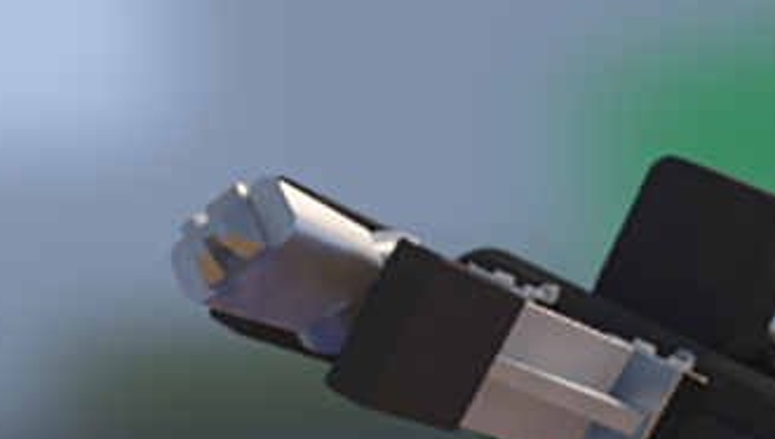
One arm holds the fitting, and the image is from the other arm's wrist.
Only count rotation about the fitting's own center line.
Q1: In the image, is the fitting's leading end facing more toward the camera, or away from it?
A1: toward
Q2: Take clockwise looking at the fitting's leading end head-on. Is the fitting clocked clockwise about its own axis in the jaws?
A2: yes
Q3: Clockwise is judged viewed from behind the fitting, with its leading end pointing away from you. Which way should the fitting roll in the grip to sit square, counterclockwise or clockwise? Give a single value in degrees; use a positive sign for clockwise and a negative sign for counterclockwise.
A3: 32
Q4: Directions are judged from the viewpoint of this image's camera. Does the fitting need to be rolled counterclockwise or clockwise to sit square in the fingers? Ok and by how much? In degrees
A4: counterclockwise, 32°
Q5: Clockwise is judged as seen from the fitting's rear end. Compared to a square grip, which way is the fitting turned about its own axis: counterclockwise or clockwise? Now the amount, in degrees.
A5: counterclockwise, 32°
